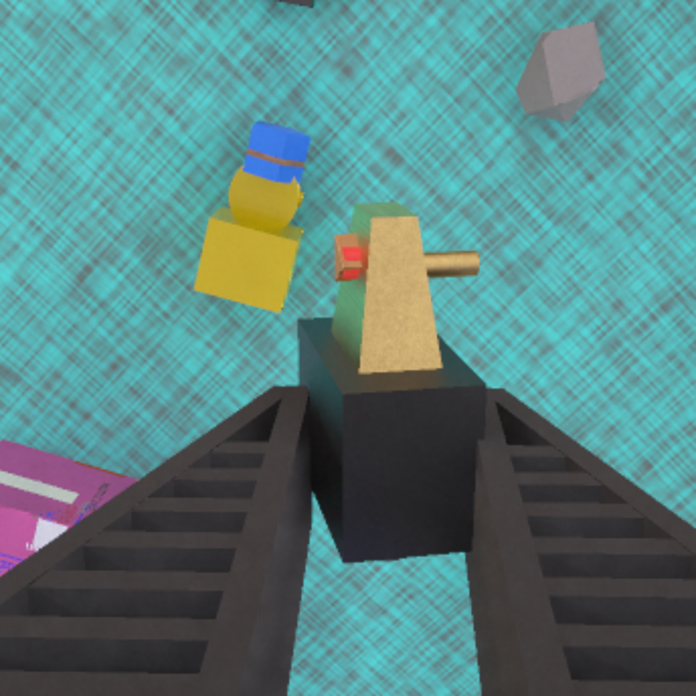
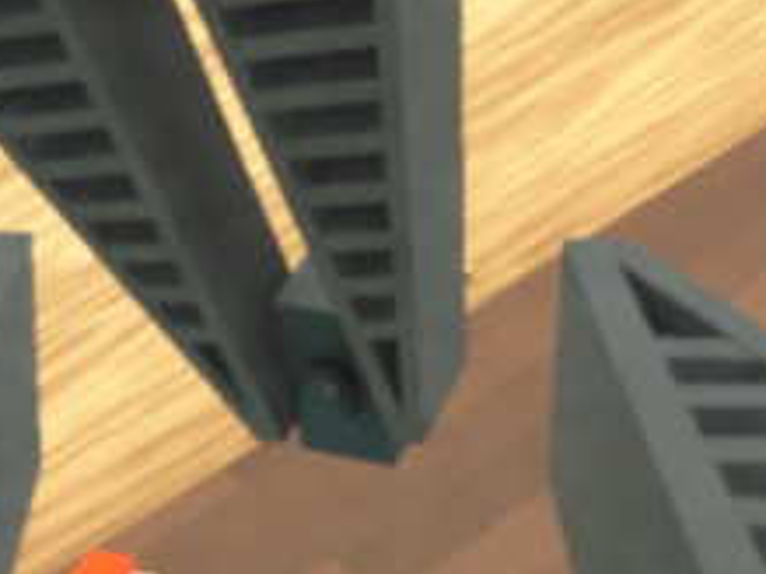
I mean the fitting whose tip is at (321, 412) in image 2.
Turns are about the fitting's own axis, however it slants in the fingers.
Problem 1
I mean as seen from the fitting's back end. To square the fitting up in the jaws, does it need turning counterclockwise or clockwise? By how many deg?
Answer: clockwise, 13°

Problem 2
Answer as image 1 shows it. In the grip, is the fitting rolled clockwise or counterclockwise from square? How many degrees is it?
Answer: counterclockwise, 13°

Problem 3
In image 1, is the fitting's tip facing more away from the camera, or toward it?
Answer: away
